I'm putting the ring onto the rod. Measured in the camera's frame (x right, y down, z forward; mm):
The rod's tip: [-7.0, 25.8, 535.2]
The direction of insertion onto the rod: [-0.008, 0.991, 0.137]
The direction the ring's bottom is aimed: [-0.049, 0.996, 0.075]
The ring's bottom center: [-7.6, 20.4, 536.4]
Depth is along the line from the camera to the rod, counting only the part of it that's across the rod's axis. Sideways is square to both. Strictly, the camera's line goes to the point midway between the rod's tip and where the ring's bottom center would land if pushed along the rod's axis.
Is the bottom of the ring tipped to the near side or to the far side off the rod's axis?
Near side
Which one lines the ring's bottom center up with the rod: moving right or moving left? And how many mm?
Right, 0.6 mm
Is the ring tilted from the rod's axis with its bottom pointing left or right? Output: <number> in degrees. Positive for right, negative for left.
-2
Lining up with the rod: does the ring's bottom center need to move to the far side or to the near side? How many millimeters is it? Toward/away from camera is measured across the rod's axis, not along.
Near side, 1.9 mm
